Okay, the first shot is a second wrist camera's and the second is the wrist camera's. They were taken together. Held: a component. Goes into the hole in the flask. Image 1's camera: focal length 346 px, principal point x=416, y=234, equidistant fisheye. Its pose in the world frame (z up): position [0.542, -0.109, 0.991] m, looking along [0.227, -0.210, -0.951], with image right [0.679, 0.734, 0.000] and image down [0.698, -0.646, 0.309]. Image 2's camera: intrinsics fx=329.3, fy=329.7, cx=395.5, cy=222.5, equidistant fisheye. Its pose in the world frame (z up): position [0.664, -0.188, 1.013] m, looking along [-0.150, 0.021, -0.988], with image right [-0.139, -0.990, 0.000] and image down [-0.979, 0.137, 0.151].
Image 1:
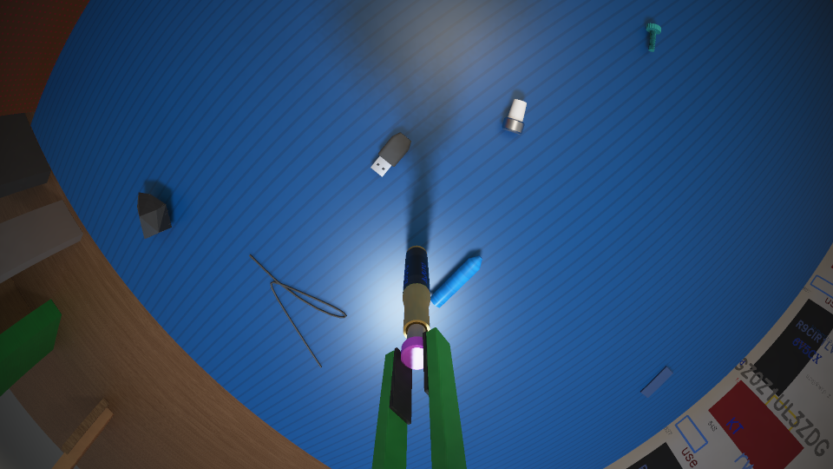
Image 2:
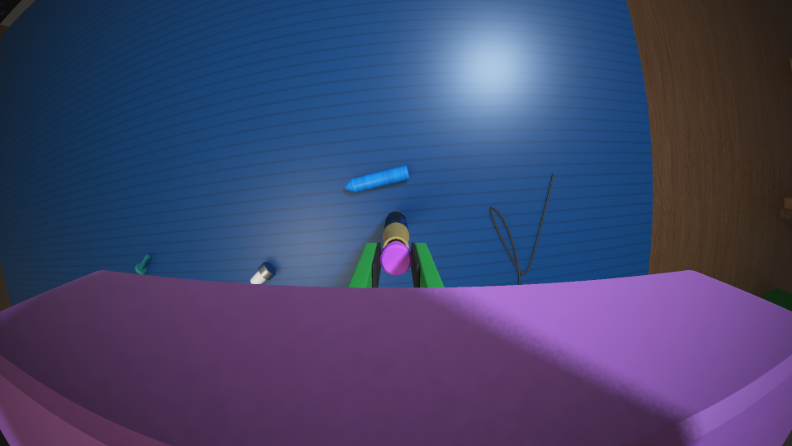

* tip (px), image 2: x=396, y=249
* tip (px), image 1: x=416, y=331
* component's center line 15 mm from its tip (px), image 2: x=396, y=256
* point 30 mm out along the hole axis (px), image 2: x=396, y=263
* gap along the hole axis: 0.2 mm
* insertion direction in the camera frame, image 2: [0.00, -0.15, 0.99]

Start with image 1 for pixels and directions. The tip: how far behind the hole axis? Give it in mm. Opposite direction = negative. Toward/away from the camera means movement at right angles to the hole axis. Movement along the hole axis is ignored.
0.0
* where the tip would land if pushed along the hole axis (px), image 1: x=416, y=331
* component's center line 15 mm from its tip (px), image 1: x=416, y=347
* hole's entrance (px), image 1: x=416, y=331
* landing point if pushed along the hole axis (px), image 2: x=396, y=249
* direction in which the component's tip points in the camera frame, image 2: [0.00, -0.15, 0.99]

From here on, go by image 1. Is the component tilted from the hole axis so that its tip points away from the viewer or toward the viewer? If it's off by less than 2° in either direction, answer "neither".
neither
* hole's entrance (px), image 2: x=396, y=249
